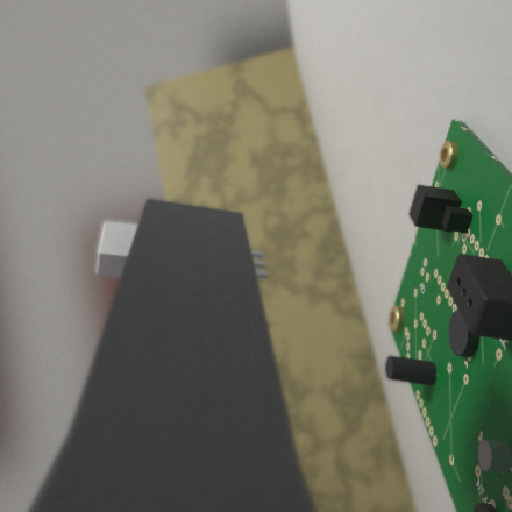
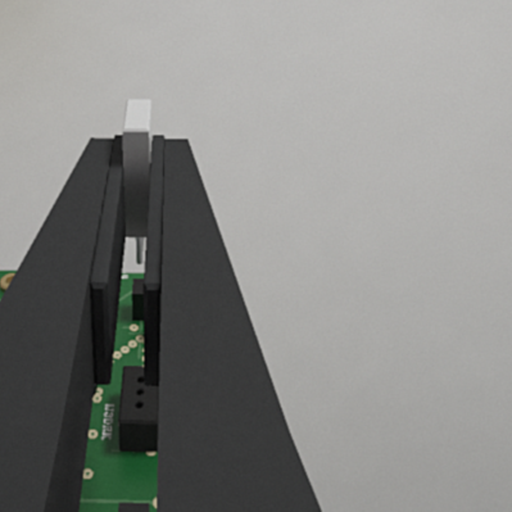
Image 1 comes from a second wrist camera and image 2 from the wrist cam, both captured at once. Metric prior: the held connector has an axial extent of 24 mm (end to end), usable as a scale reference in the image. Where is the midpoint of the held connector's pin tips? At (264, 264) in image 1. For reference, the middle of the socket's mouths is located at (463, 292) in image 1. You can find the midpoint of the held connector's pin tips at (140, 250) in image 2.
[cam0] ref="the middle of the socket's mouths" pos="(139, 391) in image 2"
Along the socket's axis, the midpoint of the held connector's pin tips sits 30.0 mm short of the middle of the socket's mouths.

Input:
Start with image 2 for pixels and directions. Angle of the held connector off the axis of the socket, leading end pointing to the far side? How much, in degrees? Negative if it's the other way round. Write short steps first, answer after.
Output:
If it were straight, the held connector would be seen about 52° from end-on
It's seen about 49° from end-on
Its back end leans 52 - 49 = 3° to the near side, so its leading end points to the far side
Answer: +3
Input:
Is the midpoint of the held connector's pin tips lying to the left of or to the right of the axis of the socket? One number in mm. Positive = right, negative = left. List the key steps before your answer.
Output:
Leading end at (140, 250), socket at (139, 391)
Gap along the axis ≈ 30.0 mm
Pushed straight in, it lands at (141, 397)
Its miss has a component of 2.0 px right
Scale that way ≈ 5.91 px/mm
Offset = 2.0 / 5.91 = 0.3 mm
Answer: +0.3
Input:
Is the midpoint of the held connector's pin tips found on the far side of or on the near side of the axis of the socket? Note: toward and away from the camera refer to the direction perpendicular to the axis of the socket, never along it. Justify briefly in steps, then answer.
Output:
Image 2: leading end at (140, 250), socket at (139, 391)
Image 1: leading end at (264, 264), socket at (463, 292)
Let g be the gap along the axis, d the offset away from image 2's camera, and s the offset to the right in image 2
s ≈ 0.3 mm
In image 2 it looks 19.1 mm out along the axis: 0.67 g + 0.75 d = 19.1
In image 1 it looks 26.8 mm out along the axis: 0.91 g + 0.36 d - 0.2 s = 26.8
Solving: g = 30.1 mm, d = -1.4 mm
Answer: near side
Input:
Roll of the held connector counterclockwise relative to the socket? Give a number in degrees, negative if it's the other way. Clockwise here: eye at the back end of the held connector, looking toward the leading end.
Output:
0
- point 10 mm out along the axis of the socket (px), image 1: (397, 282)
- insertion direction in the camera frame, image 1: [0.99, 0.15, 0.03]
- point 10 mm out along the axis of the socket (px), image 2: (139, 346)
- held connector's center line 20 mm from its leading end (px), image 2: (137, 137)
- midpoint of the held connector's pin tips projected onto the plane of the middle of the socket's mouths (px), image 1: (467, 295)
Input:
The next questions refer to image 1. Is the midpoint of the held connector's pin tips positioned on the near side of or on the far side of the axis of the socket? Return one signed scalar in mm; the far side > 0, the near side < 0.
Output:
-1.3
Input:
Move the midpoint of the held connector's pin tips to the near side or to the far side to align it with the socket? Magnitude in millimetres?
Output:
far side, 1.3 mm
